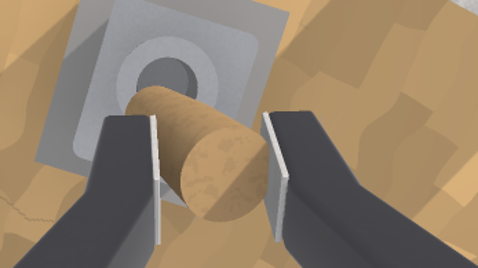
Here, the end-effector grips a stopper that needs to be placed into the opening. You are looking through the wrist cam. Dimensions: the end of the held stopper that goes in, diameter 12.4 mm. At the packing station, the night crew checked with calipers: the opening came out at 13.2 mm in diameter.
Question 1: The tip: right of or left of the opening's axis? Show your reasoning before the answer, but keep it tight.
Tip at [153, 115], opening at [167, 88]
Gap along the axis ≈ 38.1 mm
Pushed straight in, it lands at [149, 99]
Its miss has a component of 17.7 px left
Scale that way ≈ 4.65 px/mm
Offset = 17.7 / 4.65 = 3.8 mm
Final answer: Left
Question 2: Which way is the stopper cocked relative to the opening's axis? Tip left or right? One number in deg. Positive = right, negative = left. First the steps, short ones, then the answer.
Tip at [153, 115]
20 mm back along its center line: [199, 152]
If it were straight, that would be at [156, 128]
The difference has a component of 43.8 px right
At about 7.17 px/mm, that's 43.8 / 7.17 = 6.1 mm
Its back end leans asin(6.1 / 20) = 18° that way, so its tip points left
Final answer: -18
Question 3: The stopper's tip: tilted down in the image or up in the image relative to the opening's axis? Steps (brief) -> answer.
Tip at [153, 115]
20 mm back along its center line: [199, 152]
If it were straight, that would be at [156, 128]
The difference has a component of 25.4 px down in the image
At about 7.11 px/mm, that's 25.4 / 7.11 = 3.6 mm
Its back end leans asin(3.6 / 20) = 10° that way, so its tip points up in the image
Final answer: Up
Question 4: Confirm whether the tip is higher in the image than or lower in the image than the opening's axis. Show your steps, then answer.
Tip at [153, 115], opening at [167, 88]
Gap along the axis ≈ 38.1 mm
Pushed straight in, it lands at [149, 99]
Its miss has a component of 11.2 px down in the image
Scale that way ≈ 4.66 px/mm
Offset = 11.2 / 4.66 = 2.4 mm
Final answer: Lower
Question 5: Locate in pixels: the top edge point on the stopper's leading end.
[155, 85]
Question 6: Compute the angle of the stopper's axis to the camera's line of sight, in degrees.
25 deg
